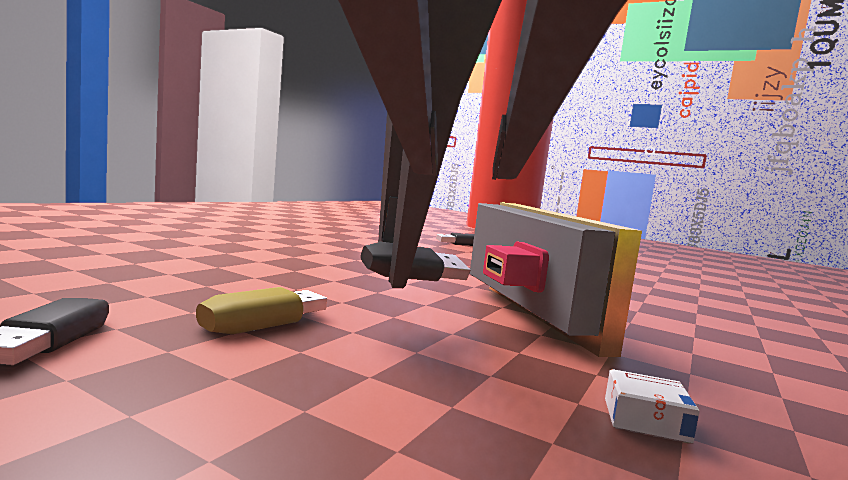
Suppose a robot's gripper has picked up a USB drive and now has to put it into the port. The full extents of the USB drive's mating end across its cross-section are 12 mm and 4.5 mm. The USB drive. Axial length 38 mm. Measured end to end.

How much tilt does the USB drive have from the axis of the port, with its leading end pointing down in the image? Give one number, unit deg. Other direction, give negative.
2.9
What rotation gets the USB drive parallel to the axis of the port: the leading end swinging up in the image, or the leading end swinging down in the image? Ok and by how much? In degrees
2.9° up
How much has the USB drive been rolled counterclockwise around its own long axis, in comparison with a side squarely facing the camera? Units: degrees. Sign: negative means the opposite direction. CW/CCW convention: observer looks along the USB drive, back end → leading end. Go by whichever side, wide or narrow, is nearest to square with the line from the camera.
-24.5
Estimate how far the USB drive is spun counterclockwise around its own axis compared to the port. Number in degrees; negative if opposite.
-14.6
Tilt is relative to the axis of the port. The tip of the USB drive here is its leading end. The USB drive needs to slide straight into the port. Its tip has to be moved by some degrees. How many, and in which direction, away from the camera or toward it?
13.9 degrees, toward the camera.
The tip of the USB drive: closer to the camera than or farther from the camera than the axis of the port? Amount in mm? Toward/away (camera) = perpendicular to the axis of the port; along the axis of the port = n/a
1.6 mm farther
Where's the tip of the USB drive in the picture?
(461, 267)
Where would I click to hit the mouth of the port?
(494, 264)
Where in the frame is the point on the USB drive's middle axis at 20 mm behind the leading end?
(414, 262)
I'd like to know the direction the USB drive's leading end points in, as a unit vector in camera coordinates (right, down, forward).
[0.85, 0.12, 0.52]
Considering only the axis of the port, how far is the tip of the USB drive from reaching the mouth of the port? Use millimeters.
12.6 mm
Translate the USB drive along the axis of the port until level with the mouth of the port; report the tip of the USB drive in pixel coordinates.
(492, 268)
